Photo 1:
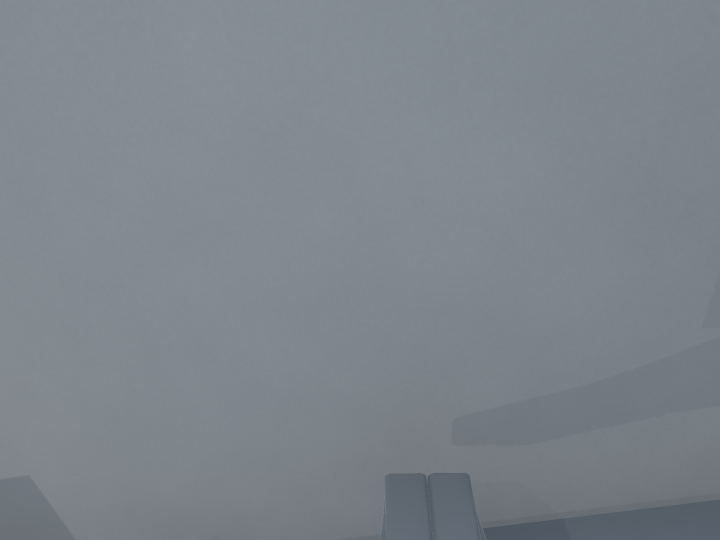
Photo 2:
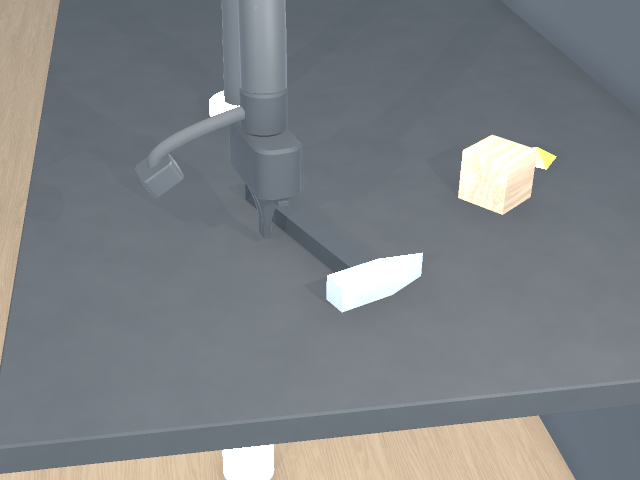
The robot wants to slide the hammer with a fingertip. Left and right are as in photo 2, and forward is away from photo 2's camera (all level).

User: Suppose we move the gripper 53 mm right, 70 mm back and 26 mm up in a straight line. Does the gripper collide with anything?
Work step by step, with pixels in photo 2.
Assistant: Path of the gripper's tip: (265, 234) to (313, 247)
Height above the table: 11 mm to 37 mm
Nothing is in the way.
Answer: No.
